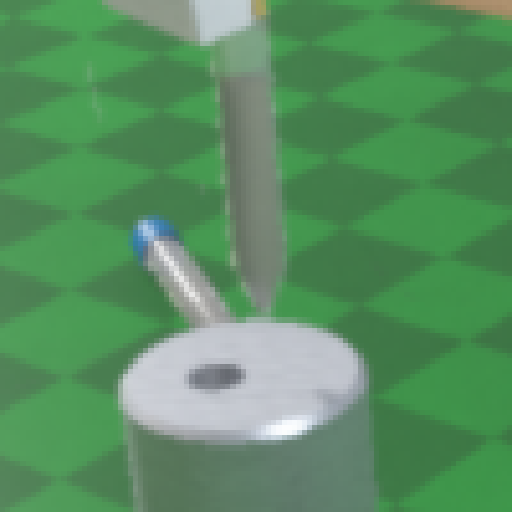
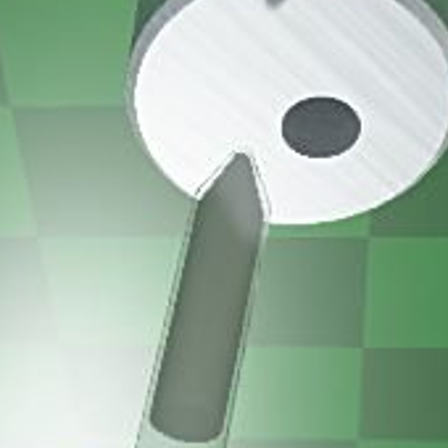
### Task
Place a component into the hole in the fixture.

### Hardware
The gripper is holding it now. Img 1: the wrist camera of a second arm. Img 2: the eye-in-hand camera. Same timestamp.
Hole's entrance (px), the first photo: [215, 376]
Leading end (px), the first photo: [264, 314]
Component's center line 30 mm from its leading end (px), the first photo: [246, 113]
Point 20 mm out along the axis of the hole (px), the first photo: [201, 254]
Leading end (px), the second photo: [243, 152]
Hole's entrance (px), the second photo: [320, 128]
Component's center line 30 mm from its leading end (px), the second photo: [194, 380]
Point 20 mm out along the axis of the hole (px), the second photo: [318, 254]
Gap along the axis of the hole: 8 mm
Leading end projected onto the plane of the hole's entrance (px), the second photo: [246, 104]
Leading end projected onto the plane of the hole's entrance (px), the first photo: [268, 361]
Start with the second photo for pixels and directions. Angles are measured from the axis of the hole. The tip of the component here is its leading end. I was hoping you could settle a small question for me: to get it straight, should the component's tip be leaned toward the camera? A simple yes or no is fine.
No
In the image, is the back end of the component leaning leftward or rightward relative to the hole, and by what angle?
Leftward, 6.5°
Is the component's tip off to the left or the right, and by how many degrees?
The right, 6.5°
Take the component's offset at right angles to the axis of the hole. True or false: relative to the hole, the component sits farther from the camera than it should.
False
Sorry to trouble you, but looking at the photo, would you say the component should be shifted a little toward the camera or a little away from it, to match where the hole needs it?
away
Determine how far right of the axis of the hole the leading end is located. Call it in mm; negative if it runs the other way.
-8
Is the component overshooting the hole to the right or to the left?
left
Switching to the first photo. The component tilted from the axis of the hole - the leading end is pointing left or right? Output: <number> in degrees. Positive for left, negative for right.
+0.9
